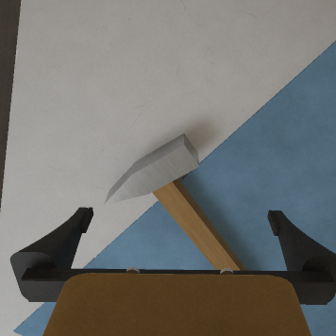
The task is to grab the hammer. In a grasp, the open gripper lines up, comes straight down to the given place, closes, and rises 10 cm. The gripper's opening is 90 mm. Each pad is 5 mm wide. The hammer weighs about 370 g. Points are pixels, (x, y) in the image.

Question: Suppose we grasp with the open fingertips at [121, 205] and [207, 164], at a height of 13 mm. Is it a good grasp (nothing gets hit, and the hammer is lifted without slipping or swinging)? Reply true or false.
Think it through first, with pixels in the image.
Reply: Way in: clear.
The fingers overlap it by 5 mm from their tips.
Width at the pads: 21 mm
Once gripped, the pads press on it head-on.
Weight: about 370 g
Center of mass: [166, 183], 1 mm horizontally from the middle of where it's gripped
The pads can hold that.
Answer: true
